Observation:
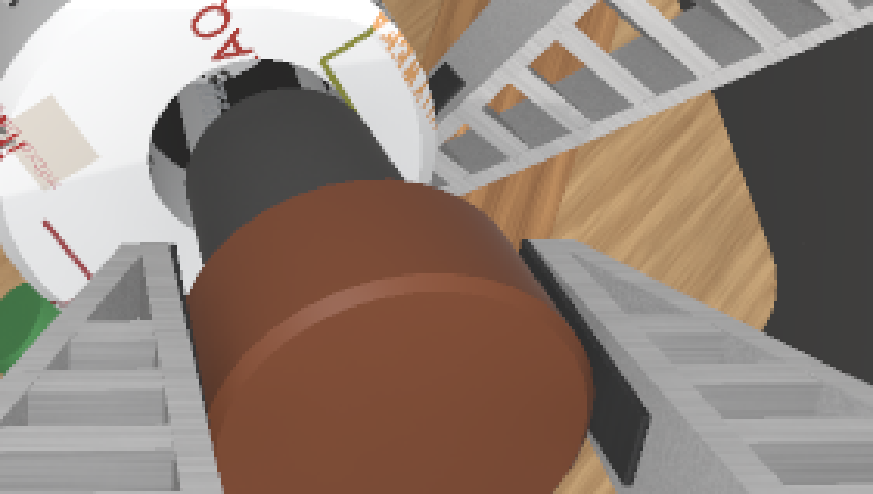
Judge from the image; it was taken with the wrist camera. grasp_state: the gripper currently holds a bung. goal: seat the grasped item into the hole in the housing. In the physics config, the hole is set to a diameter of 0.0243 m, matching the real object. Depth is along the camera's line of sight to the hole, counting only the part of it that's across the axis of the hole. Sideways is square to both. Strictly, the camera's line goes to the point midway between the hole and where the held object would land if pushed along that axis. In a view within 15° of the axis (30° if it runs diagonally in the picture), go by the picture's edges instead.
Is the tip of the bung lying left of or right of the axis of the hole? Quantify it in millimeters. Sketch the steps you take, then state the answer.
Tip at (281, 175), hole at (251, 154)
Gap along the axis ≈ 3.2 mm
Pushed straight in, it lands at (276, 161)
Its miss has a component of 21.2 px right
Scale that way ≈ 8.66 px/mm
Offset = 21.2 / 8.66 = 2.4 mm
So: 2.4 mm right
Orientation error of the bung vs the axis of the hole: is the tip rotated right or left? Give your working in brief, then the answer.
Tip at (281, 175)
30 mm back along its center line: (350, 331)
If it were straight, that would be at (334, 335)
The difference has a component of 16.2 px right
At about 10.85 px/mm, that's 16.2 / 10.85 = 1.5 mm
Its tail end leans asin(1.5 / 30) = 3° that way, so its tip points left
So: Left
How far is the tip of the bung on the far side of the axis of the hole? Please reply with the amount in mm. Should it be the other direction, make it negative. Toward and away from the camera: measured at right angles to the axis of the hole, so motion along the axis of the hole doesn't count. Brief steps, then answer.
Tip at (281, 175), hole at (251, 154)
Gap along the axis ≈ 3.2 mm
Pushed straight in, it lands at (276, 161)
Its miss has a component of 14.4 px away from the camera
Scale that way ≈ 7.32 px/mm
Offset = 14.4 / 7.32 = 2.0 mm
So: 2.0
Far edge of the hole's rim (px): (278, 235)
